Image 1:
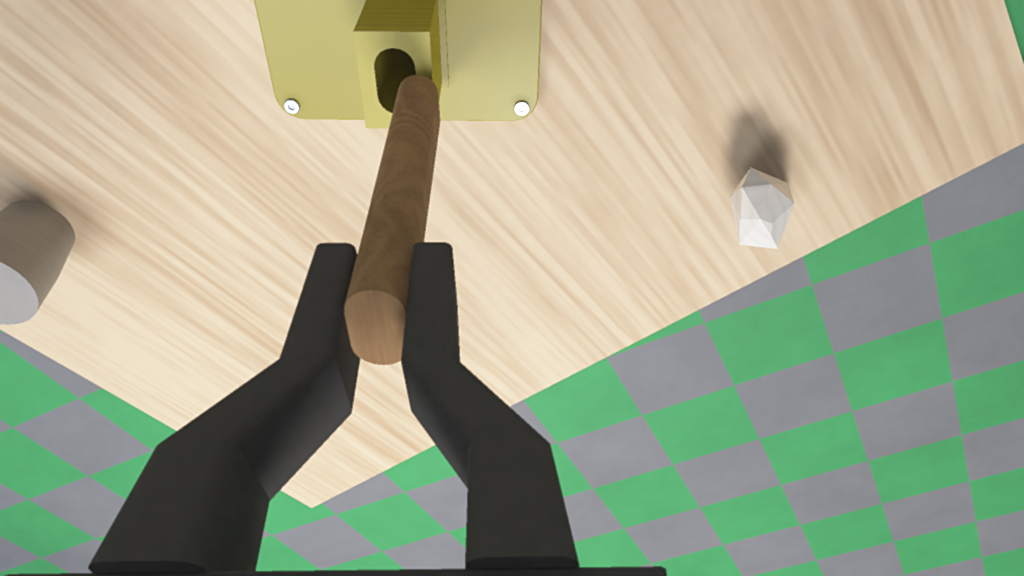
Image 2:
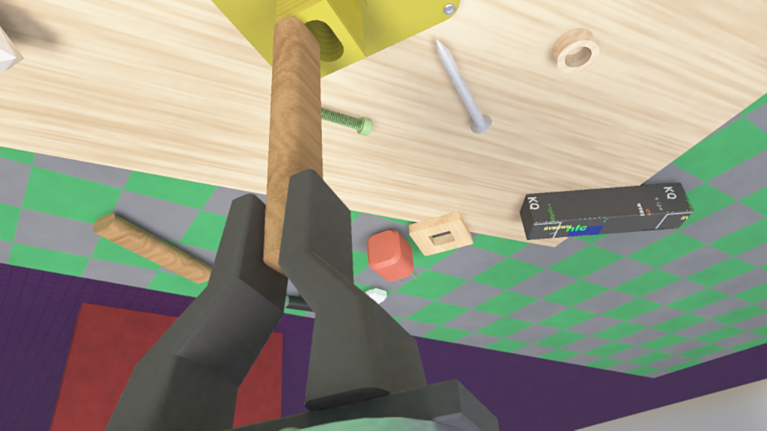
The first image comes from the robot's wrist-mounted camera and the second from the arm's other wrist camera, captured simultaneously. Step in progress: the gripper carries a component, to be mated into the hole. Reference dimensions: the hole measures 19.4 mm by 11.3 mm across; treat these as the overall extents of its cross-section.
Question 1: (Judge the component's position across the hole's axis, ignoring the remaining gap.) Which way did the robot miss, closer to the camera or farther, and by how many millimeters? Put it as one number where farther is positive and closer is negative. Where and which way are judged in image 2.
-2 mm
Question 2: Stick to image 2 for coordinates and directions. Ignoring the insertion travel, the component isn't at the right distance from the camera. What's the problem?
It's too close to the camera.
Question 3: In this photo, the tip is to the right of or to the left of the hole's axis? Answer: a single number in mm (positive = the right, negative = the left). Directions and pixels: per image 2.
-9
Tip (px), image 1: x=419, y=107
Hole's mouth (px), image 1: x=396, y=82
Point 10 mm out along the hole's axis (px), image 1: x=391, y=98
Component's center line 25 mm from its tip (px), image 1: x=411, y=152
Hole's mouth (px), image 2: x=322, y=41
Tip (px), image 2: x=297, y=38
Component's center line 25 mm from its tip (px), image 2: x=296, y=89
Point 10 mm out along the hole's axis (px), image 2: x=323, y=60
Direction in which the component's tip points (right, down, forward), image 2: [-0.08, -0.84, 0.54]
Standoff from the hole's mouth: 2 mm
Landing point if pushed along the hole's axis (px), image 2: x=297, y=35
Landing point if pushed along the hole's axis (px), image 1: x=420, y=104
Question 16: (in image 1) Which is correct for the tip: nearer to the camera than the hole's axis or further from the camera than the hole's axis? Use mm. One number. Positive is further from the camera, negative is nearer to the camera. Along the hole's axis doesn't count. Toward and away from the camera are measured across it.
+5
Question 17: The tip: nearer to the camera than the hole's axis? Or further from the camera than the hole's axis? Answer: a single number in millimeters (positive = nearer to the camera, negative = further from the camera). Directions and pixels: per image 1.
-5
